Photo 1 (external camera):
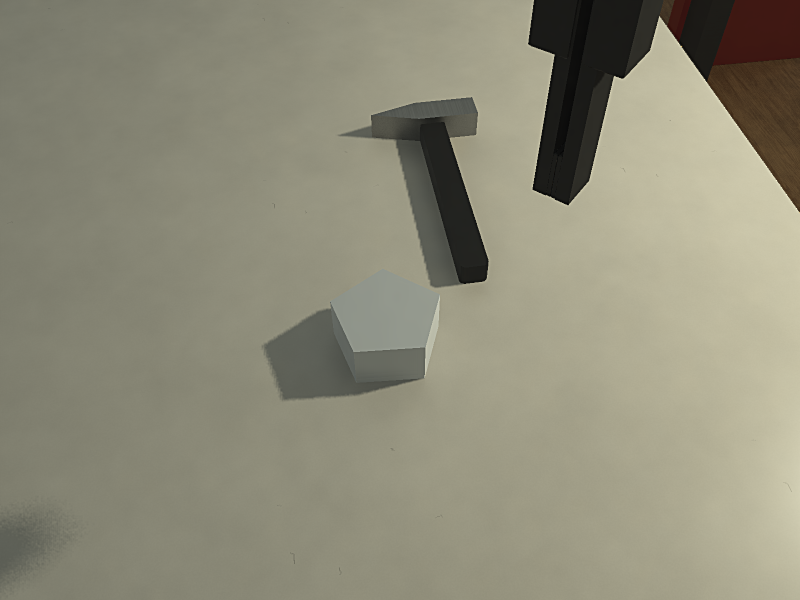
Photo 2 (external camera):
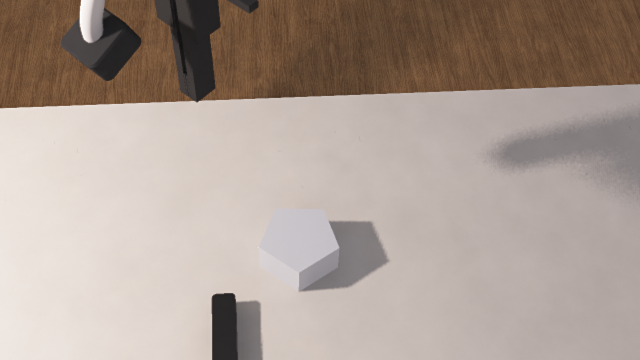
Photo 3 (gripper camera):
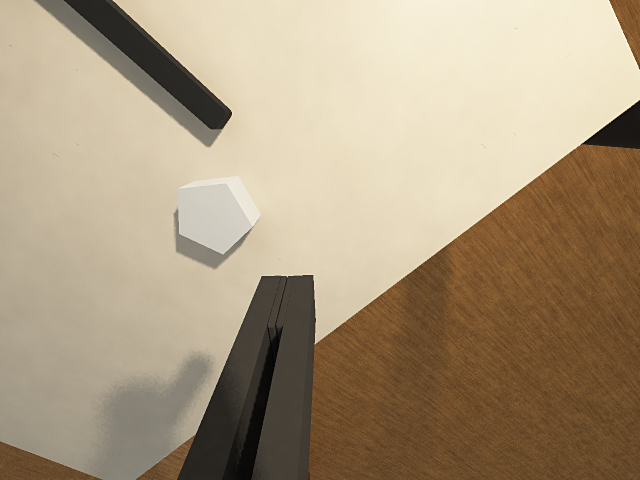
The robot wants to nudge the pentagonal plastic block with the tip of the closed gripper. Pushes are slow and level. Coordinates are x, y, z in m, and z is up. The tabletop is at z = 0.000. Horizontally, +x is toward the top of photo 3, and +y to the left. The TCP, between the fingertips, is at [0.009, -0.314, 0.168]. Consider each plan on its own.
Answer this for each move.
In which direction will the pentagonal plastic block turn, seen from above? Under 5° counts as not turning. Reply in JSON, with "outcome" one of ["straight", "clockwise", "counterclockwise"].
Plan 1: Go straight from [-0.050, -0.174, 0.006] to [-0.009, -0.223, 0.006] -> {"outcome": "clockwise"}
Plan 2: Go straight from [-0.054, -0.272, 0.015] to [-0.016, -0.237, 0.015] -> {"outcome": "counterclockwise"}
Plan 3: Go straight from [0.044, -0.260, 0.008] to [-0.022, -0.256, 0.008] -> {"outcome": "clockwise"}
